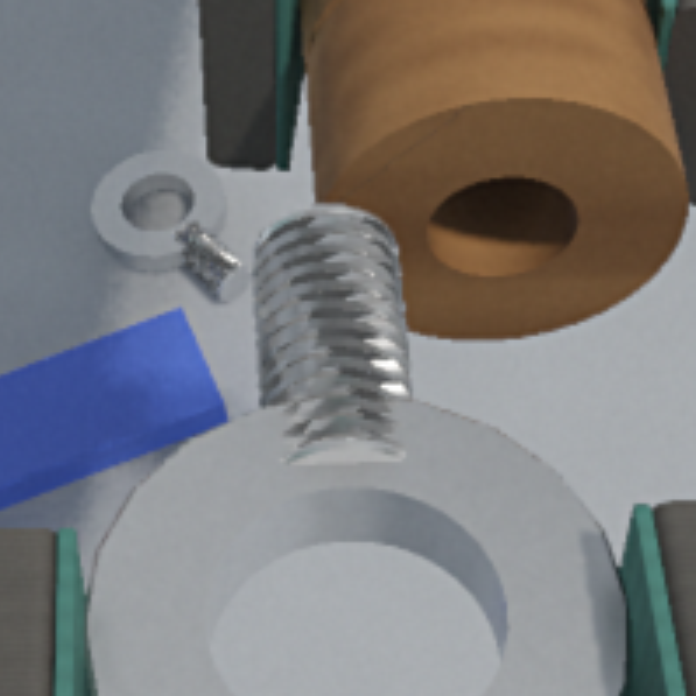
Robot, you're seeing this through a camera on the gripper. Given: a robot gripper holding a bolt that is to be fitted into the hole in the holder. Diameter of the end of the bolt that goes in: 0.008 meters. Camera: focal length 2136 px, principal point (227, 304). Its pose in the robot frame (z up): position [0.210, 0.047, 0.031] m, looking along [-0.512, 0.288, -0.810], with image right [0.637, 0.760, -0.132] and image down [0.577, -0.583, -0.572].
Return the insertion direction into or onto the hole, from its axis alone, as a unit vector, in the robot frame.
[-0.79, 0.61, -0.06]

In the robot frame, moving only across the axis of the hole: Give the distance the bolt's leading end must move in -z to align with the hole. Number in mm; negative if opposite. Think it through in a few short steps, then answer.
Move right ≈ 9.7 mm, along [0.61, 0.79, 0.01]
Move away from the camera ≈ 2.2 mm, along [0.05, -0.03, -1.00]
z: 9.7 × 0.01 + 2.2 × -1.0 = -2.1 mm
Answer: 2.1

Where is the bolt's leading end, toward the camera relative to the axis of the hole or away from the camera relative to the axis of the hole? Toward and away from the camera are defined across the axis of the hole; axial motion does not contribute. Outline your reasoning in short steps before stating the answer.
Tip at (324, 248), hole at (502, 227)
Gap along the axis ≈ 1.9 mm
Pushed straight in, it lands at (322, 222)
Its miss has a component of 25.8 px toward the camera
Scale that way ≈ 11.95 px/mm
Offset = 25.8 / 11.95 = 2.2 mm
Answer: Toward

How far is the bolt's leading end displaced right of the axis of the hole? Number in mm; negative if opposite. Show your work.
Tip at (324, 248), hole at (502, 227)
Gap along the axis ≈ 1.9 mm
Pushed straight in, it lands at (322, 222)
Its miss has a component of 178.2 px left
Scale that way ≈ 18.45 px/mm
Offset = 178.2 / 18.45 = 9.7 mm
Answer: -9.7

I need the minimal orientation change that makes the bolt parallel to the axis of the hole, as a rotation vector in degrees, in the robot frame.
[0, 0, 0]

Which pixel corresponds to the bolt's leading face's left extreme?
(253, 256)

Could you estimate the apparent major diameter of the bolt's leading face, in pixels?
143

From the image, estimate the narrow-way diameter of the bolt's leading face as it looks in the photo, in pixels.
92

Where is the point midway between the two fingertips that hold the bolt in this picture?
(351, 607)

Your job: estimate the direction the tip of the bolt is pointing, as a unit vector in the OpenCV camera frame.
[-0.03, -0.78, 0.63]

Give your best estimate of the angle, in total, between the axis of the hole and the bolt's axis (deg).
0
